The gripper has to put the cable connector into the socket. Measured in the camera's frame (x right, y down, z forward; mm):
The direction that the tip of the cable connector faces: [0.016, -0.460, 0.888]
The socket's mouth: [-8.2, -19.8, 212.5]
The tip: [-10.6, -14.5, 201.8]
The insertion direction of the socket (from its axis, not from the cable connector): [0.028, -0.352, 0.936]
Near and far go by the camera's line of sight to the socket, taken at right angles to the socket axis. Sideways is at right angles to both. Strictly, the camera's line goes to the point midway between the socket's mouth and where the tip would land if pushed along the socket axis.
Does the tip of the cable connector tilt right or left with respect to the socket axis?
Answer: left
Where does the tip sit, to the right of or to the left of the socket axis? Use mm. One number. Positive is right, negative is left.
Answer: -2
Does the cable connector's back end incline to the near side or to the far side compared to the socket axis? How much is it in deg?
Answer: far side, 6°
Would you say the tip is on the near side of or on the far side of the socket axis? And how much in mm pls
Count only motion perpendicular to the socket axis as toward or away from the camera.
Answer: far side, 2 mm
